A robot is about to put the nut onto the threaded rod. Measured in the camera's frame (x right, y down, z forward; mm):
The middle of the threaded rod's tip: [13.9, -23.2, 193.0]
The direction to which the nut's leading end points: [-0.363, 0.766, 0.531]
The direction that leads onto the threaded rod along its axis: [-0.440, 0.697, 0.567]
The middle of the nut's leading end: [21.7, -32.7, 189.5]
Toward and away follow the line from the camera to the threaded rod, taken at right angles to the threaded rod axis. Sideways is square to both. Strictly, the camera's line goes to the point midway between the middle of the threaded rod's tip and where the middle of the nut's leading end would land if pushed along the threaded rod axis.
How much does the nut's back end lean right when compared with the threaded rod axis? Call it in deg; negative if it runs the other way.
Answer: -6

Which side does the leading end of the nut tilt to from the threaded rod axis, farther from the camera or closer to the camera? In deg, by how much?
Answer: closer, 2°

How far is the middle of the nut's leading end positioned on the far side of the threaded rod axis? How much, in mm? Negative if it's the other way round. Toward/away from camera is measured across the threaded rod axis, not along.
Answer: 3.9

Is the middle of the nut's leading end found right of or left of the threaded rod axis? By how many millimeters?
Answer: right, 1.5 mm
